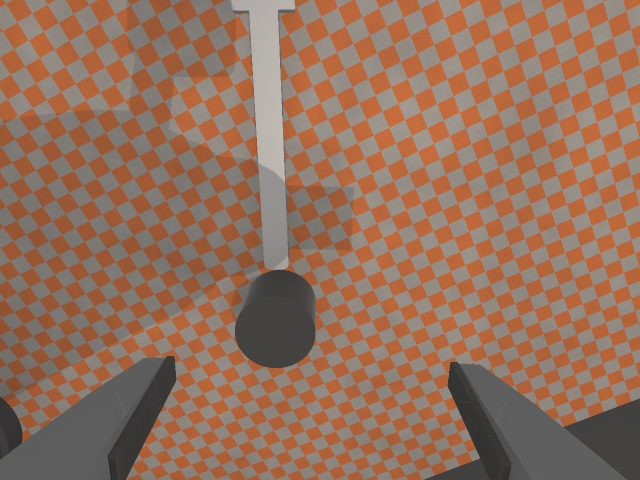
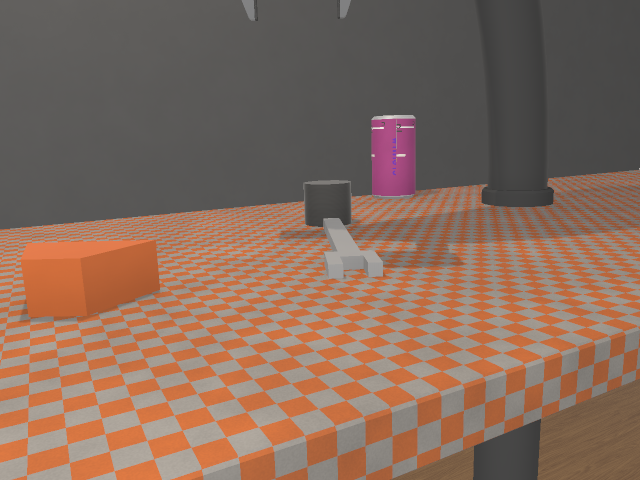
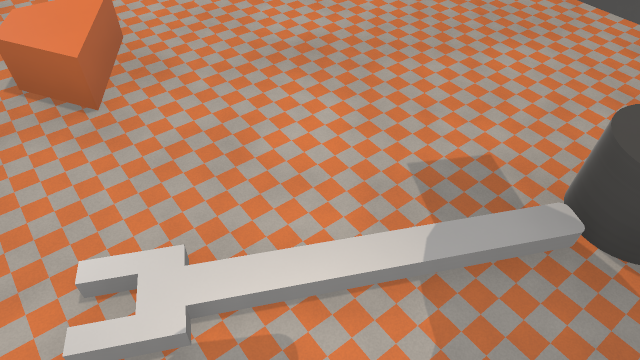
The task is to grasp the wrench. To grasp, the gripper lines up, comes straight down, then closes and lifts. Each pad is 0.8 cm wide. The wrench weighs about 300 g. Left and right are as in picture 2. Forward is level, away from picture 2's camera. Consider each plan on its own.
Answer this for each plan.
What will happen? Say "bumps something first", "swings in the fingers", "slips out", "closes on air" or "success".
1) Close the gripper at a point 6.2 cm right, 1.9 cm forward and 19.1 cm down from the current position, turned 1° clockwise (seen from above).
bumps something first
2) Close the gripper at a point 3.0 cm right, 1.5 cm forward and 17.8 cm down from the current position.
closes on air
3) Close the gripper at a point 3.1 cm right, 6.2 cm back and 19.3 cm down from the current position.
success
